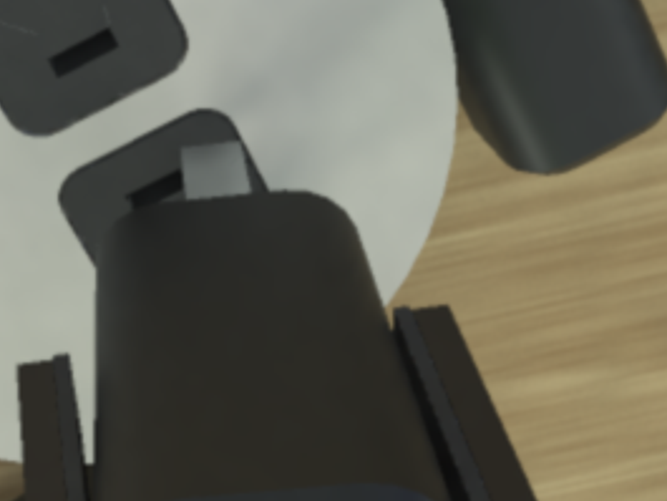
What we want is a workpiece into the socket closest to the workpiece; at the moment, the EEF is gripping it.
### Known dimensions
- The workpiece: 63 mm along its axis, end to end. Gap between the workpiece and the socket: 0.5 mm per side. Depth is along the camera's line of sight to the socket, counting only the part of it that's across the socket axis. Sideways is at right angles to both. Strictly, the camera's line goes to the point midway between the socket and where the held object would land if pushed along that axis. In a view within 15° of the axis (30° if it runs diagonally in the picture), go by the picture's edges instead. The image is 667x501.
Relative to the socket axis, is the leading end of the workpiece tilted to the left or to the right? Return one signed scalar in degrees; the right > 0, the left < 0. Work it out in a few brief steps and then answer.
Leading end at (215, 201)
30 mm back along its center line: (241, 363)
If it were straight, that would be at (275, 348)
The difference has a component of 37.2 px to the left
At about 11.43 px/mm, that's 37.2 / 11.43 = 3.3 mm
Its tail end leans asin(3.3 / 30) = 6° that way, so its leading end points to the right
So: 6

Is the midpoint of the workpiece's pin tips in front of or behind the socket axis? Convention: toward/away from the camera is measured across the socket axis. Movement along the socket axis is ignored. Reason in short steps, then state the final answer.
Leading end at (215, 201), socket at (184, 235)
Gap along the axis ≈ 1.7 mm
Pushed straight in, it lands at (213, 195)
Its miss has a component of 27.9 px toward the viewer
Scale that way ≈ 8.15 px/mm
Offset = 27.9 / 8.15 = 3.4 mm
So: In front

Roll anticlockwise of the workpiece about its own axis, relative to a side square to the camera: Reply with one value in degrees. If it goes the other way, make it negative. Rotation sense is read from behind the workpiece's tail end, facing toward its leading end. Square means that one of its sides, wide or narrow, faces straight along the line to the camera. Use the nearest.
-3

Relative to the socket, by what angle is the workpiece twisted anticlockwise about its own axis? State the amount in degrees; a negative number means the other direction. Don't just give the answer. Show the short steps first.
Across its leading end, its midline runs from (186, 205) to (245, 198)
Matched to the socket, that would run from (189, 213) to (242, 190)
So it's rolled about 20° clockwise
So: -20
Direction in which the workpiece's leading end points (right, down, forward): [0.03, -0.41, 0.91]
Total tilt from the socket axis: 6°
